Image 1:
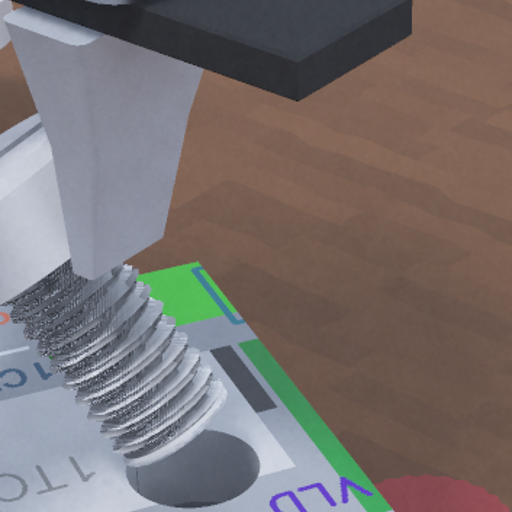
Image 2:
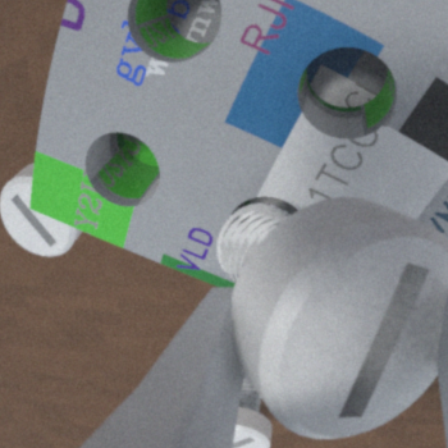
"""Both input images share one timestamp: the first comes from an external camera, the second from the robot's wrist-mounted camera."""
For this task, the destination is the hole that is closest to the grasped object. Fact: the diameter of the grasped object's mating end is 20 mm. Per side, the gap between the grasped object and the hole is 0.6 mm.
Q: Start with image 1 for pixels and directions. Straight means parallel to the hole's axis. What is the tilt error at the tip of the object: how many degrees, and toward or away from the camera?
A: 15° toward the camera
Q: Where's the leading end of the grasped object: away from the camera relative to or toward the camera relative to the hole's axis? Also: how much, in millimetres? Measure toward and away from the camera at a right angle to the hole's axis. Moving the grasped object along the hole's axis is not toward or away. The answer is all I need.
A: toward, 4 mm
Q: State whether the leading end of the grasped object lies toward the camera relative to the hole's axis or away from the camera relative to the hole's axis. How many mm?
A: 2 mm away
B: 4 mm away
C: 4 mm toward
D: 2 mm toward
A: C
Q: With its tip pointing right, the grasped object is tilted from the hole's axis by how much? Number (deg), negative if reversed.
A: 32
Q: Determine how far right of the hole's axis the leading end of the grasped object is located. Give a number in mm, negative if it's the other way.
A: -2
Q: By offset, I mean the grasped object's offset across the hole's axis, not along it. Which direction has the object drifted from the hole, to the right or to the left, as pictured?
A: It has drifted to the left.
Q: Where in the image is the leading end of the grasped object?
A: [177, 428]
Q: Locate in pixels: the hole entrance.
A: [193, 467]
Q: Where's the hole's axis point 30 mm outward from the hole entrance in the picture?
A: [182, 307]
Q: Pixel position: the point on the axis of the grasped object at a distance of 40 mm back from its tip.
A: [17, 221]
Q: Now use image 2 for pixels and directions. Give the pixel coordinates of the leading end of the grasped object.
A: [255, 242]
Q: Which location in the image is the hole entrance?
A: [267, 232]
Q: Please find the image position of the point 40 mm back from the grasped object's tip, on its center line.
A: [349, 318]
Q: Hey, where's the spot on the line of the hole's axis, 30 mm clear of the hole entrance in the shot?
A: [247, 313]
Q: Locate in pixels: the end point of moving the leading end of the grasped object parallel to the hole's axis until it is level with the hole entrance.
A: [262, 219]
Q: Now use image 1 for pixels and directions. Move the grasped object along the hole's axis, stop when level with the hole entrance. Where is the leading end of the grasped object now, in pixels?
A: [181, 482]
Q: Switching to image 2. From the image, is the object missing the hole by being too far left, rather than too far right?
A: Yes
